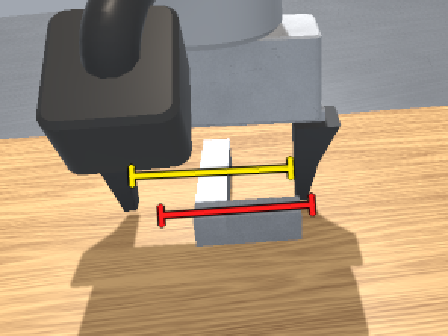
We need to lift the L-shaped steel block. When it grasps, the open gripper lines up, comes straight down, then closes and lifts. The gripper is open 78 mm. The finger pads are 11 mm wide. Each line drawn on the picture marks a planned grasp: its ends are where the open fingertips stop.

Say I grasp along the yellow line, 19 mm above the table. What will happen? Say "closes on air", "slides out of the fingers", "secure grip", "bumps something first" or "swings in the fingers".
closes on air
